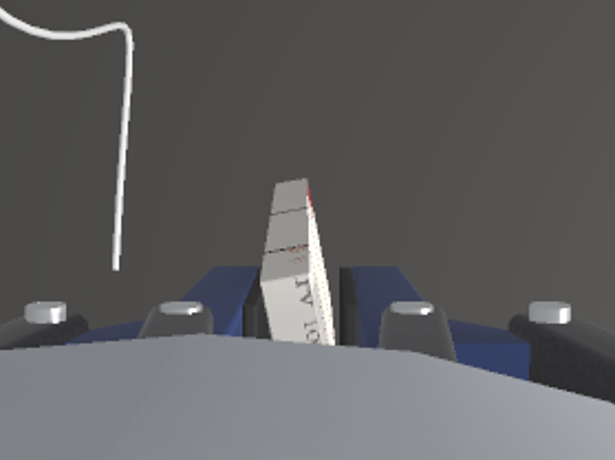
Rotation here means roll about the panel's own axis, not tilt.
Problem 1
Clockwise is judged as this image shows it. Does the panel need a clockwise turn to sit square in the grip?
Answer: Yes
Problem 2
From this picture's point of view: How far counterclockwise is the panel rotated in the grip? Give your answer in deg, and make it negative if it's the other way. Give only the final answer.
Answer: 11
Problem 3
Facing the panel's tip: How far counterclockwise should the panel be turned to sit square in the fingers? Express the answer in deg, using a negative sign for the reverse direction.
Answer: 11
